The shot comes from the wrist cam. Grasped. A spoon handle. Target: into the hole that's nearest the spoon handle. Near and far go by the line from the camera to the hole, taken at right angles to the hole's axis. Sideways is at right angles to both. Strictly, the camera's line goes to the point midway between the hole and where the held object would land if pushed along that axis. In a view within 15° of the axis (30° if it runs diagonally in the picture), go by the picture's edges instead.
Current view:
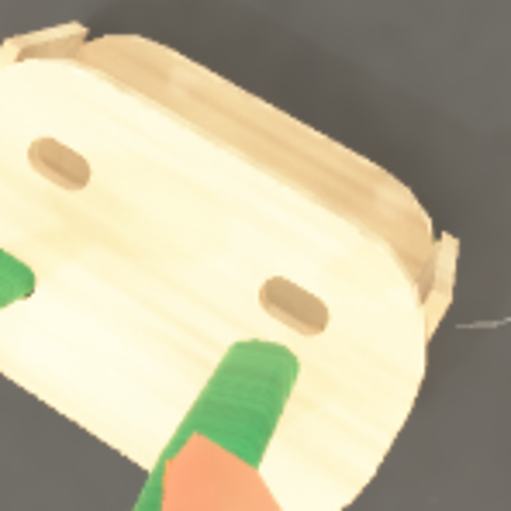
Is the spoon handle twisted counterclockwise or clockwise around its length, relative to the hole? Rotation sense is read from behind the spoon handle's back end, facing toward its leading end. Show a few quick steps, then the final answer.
Across its leading end, its midline runs from [246, 348] to [290, 356]
Matched to the hole, that would run from [249, 340] to [287, 364]
So it's rolled about 22° counterclockwise
Final answer: counterclockwise

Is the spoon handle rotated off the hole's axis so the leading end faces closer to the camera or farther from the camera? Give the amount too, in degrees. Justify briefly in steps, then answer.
Leading end at [268, 352]
20 mm back along its center line: [236, 410]
If it were straight, that would be at [233, 418]
The difference has a component of 8.5 px closer to the camera
At about 8.19 px/mm, that's 8.5 / 8.19 = 1.0 mm
Its back end leans asin(1.0 / 20) = 3° that way, so its leading end points farther from the camera
Final answer: farther, 3°
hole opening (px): [293, 306]
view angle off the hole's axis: 22°
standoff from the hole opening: 17.8 mm
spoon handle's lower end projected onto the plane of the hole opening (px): [292, 306]
